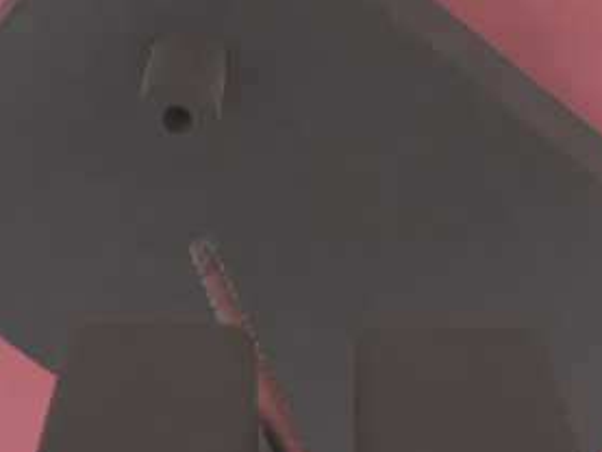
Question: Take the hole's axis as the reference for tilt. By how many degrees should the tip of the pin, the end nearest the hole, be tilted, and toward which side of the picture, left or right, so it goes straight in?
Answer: 15° to the right

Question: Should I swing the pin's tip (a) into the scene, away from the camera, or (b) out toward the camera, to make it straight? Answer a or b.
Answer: b

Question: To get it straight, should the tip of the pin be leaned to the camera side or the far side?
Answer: Lean it 4° to the camera side.

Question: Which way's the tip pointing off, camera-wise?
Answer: Away from the camera.

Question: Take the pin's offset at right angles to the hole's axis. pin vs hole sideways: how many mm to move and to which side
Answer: 2.9 mm, left

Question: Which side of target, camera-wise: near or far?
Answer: Far.

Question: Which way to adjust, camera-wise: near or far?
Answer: Near.

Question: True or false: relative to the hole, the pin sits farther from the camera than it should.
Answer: True
